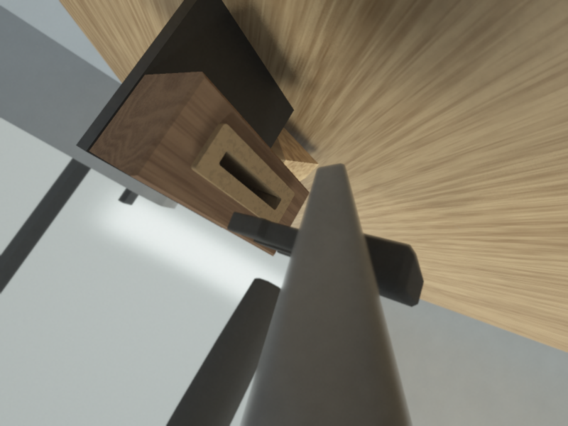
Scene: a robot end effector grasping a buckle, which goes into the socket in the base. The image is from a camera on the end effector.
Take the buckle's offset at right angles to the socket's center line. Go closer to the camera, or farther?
Farther.
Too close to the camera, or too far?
Too close.
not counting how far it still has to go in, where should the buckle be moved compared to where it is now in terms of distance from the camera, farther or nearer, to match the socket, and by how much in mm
farther, 3.4 mm
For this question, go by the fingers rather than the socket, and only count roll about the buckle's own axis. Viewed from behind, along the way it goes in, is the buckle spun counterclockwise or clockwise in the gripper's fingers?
counterclockwise
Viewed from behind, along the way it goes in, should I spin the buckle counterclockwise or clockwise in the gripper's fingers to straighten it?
clockwise
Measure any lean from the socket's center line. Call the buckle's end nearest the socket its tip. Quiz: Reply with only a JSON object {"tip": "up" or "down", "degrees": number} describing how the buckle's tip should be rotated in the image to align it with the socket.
{"tip": "up", "degrees": 8.0}
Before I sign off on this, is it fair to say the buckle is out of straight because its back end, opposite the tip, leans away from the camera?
Yes
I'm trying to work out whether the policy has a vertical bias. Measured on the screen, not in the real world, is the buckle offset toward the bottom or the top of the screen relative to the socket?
Bottom
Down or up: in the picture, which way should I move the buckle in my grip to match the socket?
up
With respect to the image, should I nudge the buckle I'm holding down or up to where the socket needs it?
up
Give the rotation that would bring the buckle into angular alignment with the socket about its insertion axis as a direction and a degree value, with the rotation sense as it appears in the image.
clockwise 3.7 deg
